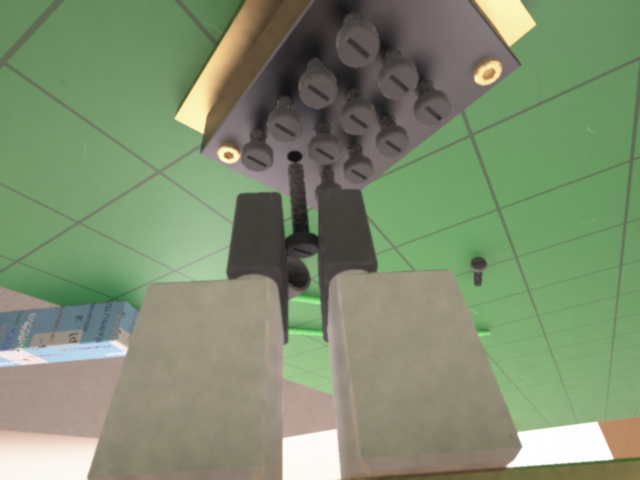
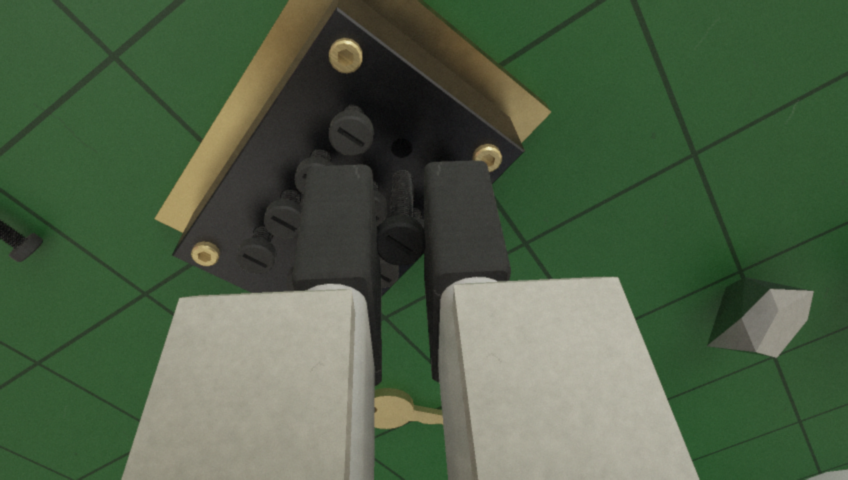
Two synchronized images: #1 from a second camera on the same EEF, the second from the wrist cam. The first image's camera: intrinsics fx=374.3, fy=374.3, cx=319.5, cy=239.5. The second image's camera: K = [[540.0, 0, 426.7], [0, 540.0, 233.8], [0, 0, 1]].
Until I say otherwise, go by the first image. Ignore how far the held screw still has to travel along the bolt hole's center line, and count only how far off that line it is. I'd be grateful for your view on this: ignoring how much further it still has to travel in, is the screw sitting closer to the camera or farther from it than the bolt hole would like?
closer

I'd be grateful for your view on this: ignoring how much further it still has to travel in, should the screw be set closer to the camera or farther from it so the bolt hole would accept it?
farther

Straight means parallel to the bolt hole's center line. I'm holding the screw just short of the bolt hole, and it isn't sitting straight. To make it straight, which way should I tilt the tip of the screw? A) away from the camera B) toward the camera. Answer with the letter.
A

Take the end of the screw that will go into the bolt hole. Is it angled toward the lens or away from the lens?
Toward the lens

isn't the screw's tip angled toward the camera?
yes

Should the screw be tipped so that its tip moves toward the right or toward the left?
Its tip should move toward the right.
